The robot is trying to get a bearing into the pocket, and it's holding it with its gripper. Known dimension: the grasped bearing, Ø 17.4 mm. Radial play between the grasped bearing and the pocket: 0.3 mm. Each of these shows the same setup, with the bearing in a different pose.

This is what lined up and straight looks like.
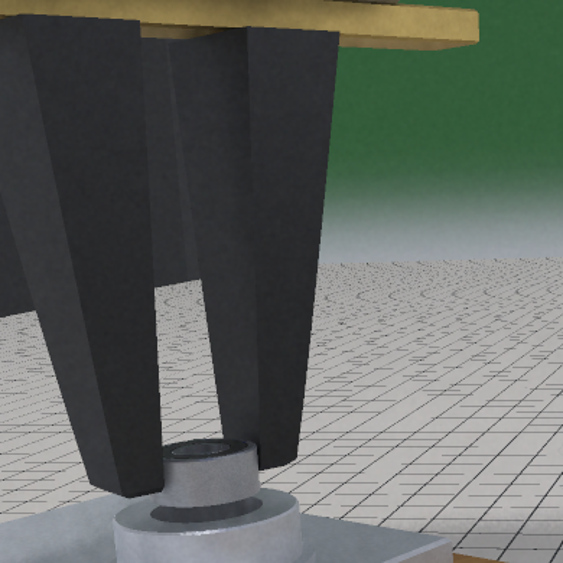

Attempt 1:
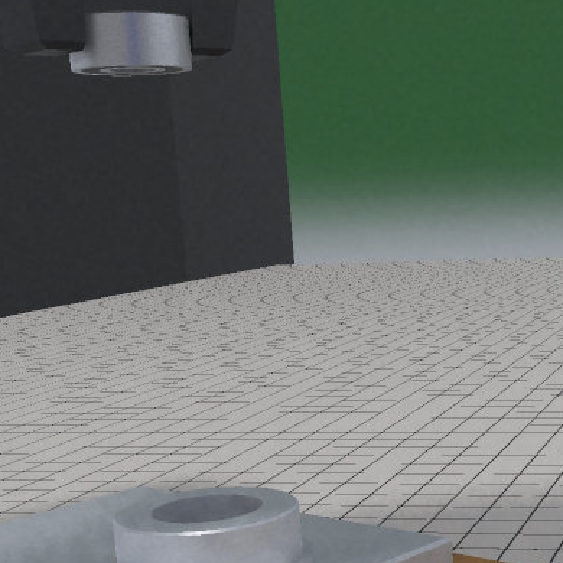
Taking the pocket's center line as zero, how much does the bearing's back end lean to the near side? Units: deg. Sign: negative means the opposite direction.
0.0
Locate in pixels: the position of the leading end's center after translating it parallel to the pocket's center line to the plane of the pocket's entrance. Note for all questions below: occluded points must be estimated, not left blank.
(176, 514)
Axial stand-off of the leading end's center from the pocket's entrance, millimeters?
68.8 mm

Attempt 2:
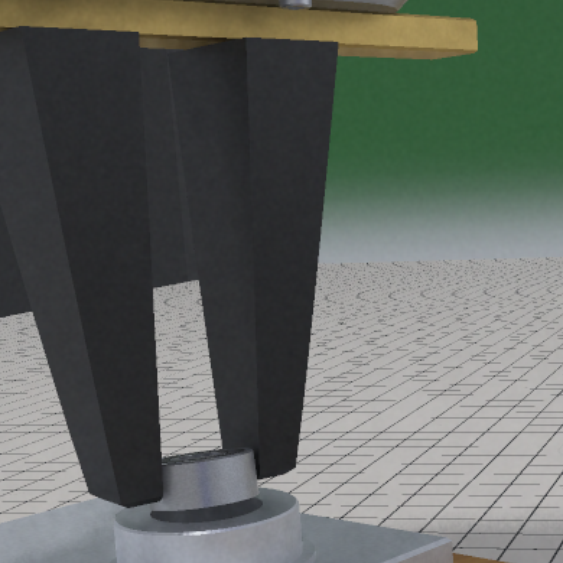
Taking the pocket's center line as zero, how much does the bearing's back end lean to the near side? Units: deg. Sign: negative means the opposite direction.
-6.6
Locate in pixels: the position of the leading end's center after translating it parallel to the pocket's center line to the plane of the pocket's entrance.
(205, 508)
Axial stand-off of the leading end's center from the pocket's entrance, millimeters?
1.2 mm

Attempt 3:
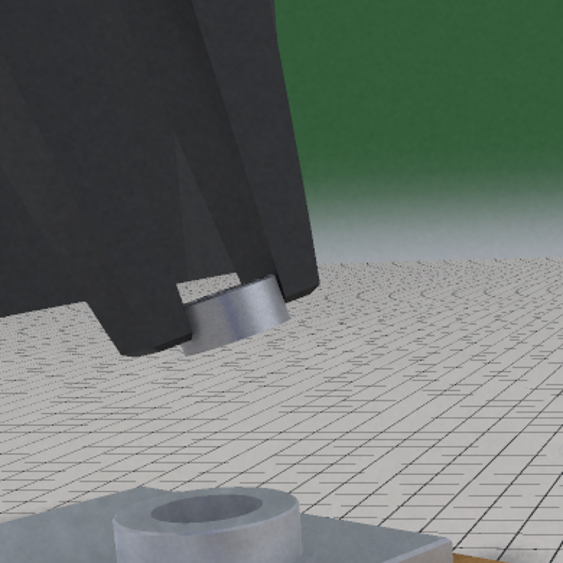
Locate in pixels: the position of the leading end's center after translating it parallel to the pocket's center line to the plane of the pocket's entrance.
(252, 508)
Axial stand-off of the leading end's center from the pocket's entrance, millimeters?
27.9 mm

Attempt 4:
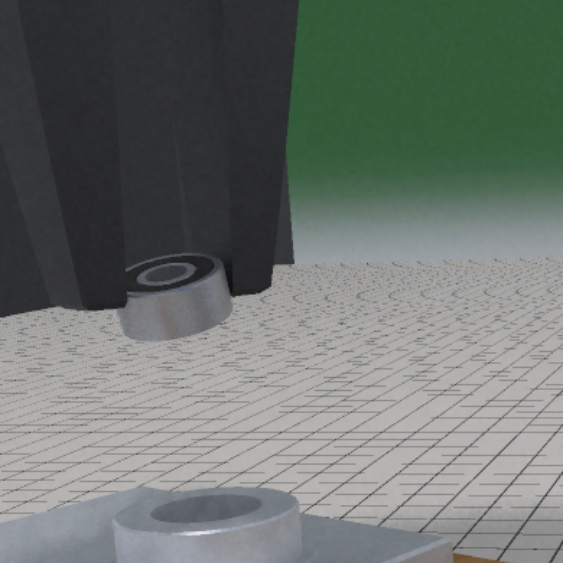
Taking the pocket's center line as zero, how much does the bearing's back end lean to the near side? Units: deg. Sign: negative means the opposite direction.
16.0
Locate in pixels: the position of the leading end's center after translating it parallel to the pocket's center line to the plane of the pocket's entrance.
(196, 510)
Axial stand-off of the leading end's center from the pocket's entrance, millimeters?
31.3 mm

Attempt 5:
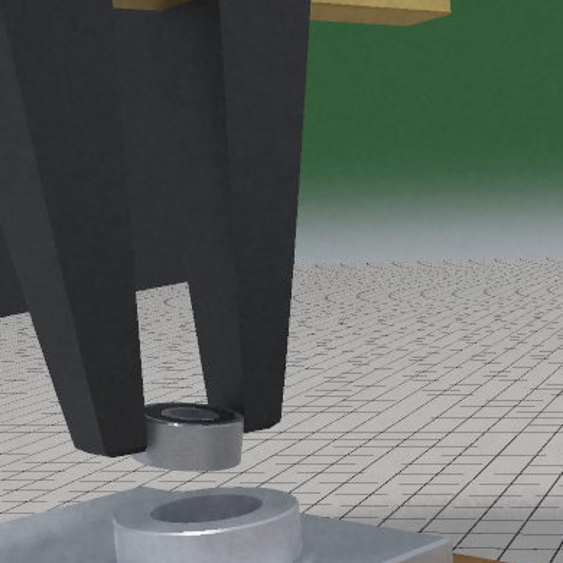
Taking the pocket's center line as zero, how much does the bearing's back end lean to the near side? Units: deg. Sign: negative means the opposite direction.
3.1
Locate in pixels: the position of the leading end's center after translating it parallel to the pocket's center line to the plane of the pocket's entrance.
(191, 504)
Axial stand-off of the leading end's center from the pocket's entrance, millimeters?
7.9 mm

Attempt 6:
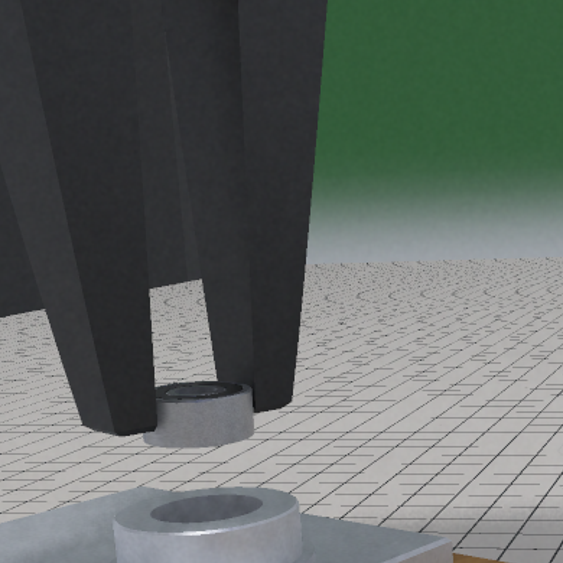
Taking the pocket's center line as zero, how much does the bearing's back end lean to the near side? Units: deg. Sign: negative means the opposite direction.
1.7
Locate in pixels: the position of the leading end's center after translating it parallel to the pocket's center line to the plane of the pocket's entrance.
(206, 508)
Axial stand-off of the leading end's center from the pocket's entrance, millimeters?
12.1 mm

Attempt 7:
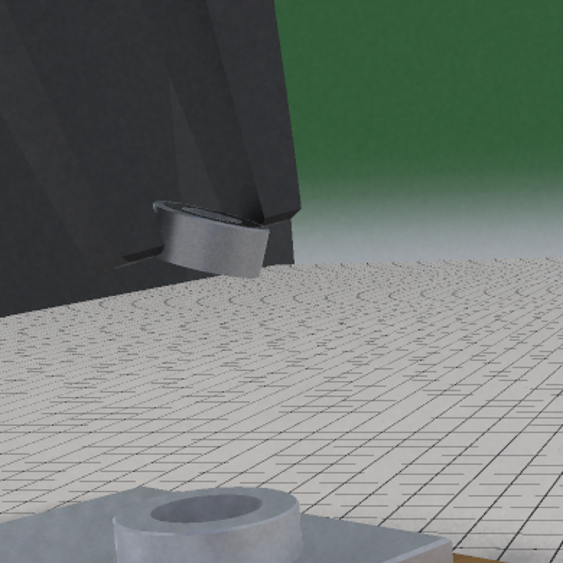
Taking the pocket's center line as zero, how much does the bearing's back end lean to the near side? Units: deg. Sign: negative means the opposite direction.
5.0
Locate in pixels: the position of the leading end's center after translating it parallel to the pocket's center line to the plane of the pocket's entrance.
(225, 516)
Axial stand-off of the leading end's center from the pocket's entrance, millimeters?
39.9 mm
